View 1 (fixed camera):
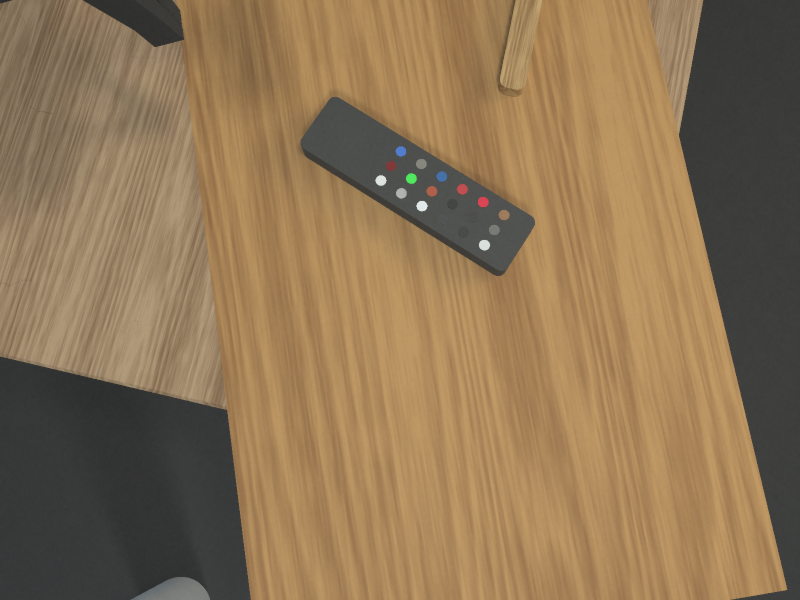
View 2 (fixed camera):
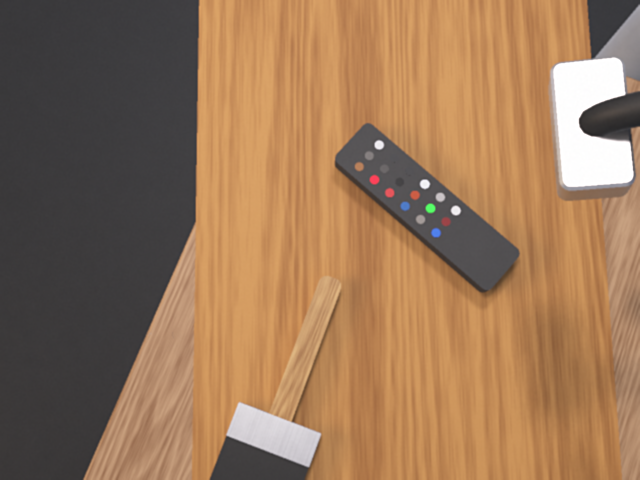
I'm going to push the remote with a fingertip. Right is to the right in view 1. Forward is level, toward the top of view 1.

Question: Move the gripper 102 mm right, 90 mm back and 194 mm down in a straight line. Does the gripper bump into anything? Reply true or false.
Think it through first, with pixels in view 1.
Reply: Path of the gripper's tip: (167, 28) to (395, 297)
Height above the table: 185 mm to -9 mm
After 225 mm, a finger hits the table at (377, 291).
Answer: true
